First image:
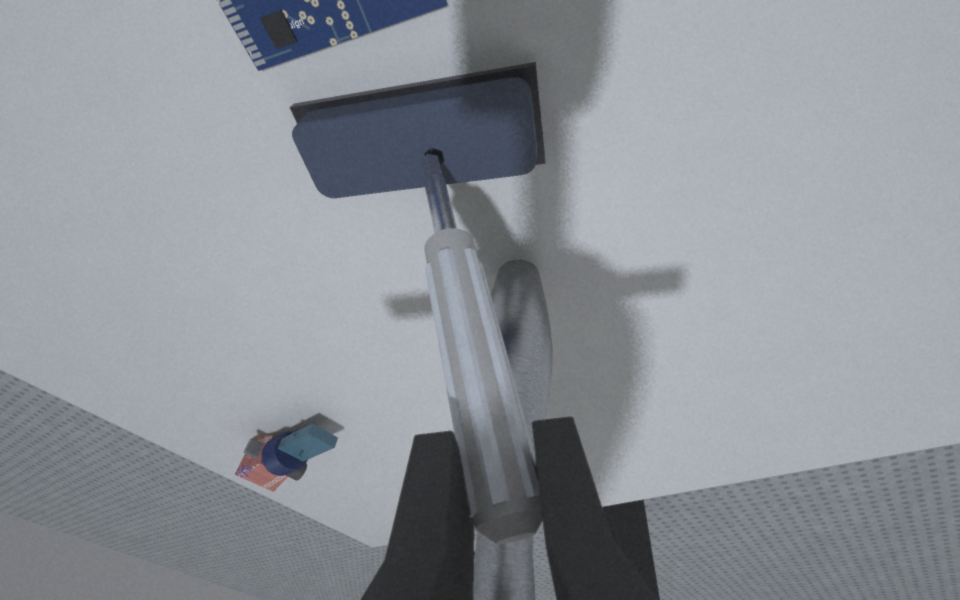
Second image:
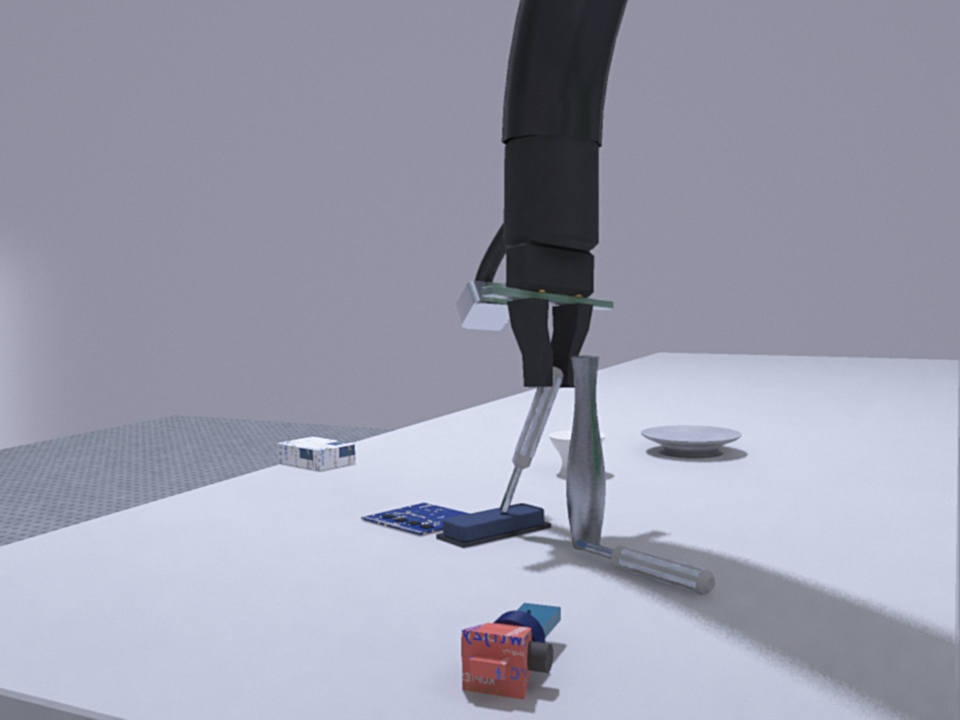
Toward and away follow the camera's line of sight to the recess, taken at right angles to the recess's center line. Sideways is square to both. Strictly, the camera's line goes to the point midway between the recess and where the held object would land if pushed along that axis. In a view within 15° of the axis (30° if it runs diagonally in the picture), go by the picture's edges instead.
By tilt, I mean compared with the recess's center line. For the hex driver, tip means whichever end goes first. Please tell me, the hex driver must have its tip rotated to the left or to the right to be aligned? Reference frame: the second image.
To the right.
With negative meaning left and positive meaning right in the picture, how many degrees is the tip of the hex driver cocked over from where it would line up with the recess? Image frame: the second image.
-20.3°
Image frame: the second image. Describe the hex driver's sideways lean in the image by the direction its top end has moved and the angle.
Right, 20.3°
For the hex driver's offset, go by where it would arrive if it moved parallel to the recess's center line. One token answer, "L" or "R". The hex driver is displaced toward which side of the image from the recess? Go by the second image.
L
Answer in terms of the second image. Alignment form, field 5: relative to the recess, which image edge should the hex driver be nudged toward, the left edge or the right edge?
Right edge
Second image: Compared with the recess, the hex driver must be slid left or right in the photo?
Right
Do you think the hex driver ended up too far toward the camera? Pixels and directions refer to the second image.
Yes
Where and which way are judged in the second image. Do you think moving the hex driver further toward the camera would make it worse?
Yes
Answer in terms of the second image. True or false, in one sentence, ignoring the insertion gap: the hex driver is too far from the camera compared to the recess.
False, it is not too far from the camera.
